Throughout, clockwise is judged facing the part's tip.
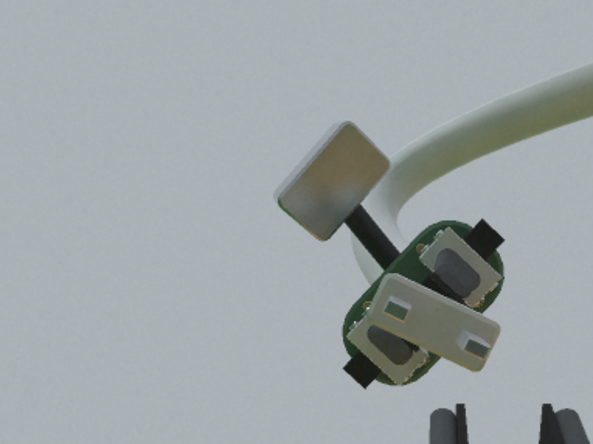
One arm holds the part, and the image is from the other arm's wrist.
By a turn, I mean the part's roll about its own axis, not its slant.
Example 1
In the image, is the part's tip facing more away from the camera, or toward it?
Toward
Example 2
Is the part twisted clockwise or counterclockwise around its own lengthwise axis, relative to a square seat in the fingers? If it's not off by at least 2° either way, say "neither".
Counterclockwise
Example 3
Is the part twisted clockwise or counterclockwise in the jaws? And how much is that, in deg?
Counterclockwise, 18°
